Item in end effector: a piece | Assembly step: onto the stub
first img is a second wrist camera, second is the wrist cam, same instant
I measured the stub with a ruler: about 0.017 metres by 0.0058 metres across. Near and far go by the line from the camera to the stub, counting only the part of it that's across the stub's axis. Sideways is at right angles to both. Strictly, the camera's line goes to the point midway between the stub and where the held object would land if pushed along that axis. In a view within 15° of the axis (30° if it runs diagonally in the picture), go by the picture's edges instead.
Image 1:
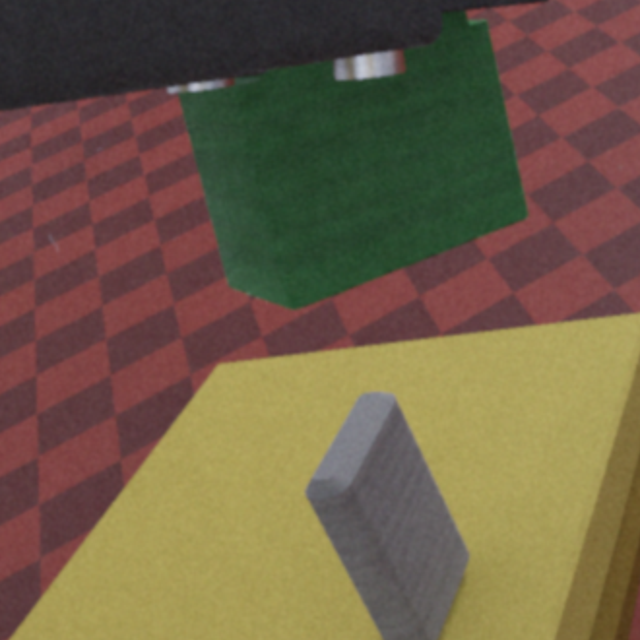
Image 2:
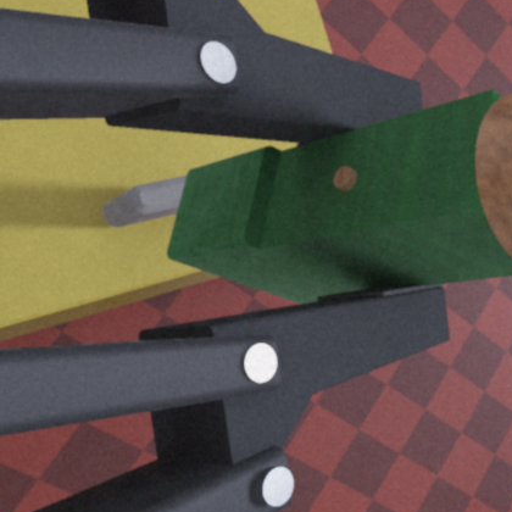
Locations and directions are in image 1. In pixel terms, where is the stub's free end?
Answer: [347, 433]
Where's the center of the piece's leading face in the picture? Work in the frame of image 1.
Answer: [382, 252]
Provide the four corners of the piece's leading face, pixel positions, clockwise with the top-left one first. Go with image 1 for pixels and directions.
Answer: [225, 288], [453, 204], [534, 217], [293, 313]
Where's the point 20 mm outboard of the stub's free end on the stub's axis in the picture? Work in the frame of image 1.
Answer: [276, 293]
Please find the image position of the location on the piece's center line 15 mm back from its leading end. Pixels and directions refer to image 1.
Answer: [350, 115]
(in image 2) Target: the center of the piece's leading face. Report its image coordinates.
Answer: [250, 240]
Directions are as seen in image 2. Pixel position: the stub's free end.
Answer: [179, 191]
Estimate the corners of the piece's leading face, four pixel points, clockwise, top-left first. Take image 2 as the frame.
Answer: [188, 166], [321, 225], [304, 305], [164, 258]
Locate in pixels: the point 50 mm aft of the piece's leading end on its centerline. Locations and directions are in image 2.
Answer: [454, 200]
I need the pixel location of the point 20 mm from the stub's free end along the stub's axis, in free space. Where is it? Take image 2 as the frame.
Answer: [209, 176]
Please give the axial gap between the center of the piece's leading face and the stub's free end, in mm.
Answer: 21.8 mm
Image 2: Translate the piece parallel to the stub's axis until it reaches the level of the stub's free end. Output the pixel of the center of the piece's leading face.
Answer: [213, 249]
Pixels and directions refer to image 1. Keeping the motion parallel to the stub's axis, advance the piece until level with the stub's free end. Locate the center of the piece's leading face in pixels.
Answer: [453, 409]
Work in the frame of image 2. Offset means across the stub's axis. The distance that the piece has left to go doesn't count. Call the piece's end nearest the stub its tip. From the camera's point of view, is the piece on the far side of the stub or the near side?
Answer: The far side
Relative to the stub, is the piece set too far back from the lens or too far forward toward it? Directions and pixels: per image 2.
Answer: Too far back from the lens, 0.8 mm.
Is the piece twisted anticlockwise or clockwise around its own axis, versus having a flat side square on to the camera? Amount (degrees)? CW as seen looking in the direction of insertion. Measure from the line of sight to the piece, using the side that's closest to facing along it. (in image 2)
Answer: clockwise, 30°
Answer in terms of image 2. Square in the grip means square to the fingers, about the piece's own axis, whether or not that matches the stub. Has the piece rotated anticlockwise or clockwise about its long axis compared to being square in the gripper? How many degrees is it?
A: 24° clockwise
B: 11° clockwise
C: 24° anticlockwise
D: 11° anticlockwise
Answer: A
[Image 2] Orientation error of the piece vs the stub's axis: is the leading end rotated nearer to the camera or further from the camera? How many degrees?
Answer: nearer, 15°
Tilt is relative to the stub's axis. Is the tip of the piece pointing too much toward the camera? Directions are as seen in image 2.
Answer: Yes
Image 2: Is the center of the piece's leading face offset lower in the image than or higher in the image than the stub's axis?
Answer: lower
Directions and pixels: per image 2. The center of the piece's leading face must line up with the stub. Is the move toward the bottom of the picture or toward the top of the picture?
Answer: up
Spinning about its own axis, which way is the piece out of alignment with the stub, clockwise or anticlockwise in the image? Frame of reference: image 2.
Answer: It's out clockwise.
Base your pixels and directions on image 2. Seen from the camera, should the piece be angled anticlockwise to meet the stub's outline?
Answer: Yes
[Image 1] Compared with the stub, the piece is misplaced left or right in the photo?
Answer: Right
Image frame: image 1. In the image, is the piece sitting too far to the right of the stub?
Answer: Yes
